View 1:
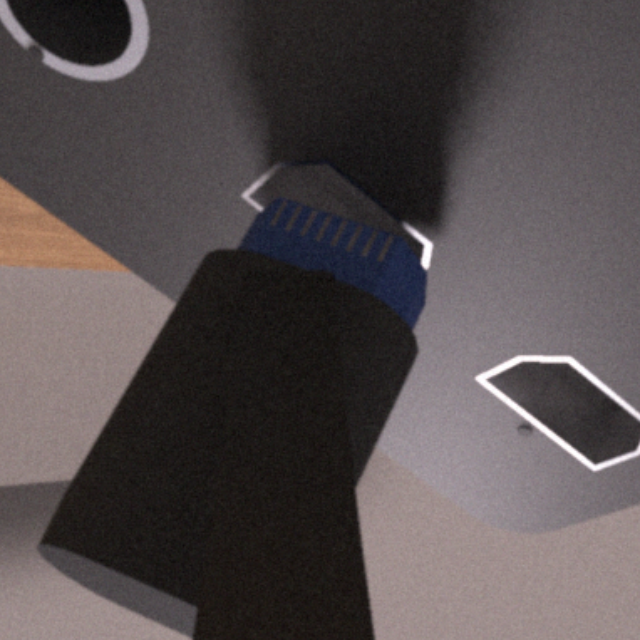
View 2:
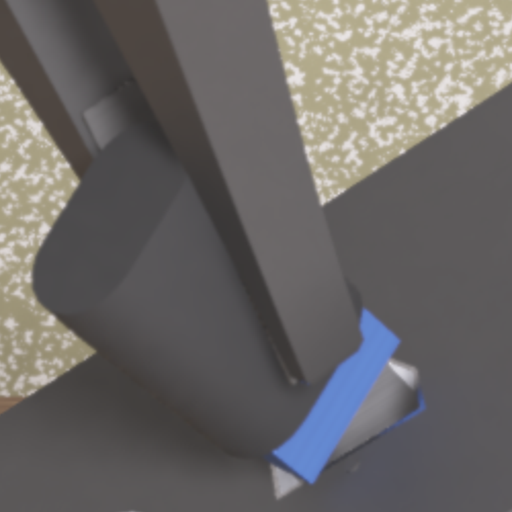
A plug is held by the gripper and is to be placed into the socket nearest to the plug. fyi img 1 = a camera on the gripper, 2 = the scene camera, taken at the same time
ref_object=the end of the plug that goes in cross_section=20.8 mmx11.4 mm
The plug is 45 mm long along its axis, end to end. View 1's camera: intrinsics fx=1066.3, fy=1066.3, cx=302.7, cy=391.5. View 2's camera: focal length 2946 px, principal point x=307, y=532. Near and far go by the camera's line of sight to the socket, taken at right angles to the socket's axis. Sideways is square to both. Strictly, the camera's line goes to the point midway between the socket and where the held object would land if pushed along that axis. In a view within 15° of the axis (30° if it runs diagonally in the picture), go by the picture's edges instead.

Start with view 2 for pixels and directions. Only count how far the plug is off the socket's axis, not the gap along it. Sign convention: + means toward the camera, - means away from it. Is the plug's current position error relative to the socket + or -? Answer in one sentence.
The error is -.

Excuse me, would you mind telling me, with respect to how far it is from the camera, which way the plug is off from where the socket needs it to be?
Too far from the camera

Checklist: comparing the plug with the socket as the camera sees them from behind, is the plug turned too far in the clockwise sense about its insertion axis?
No

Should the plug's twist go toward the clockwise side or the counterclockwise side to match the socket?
clockwise

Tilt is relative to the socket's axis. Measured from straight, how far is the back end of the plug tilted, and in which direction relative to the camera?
11°, toward the camera

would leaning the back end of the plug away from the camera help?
yes
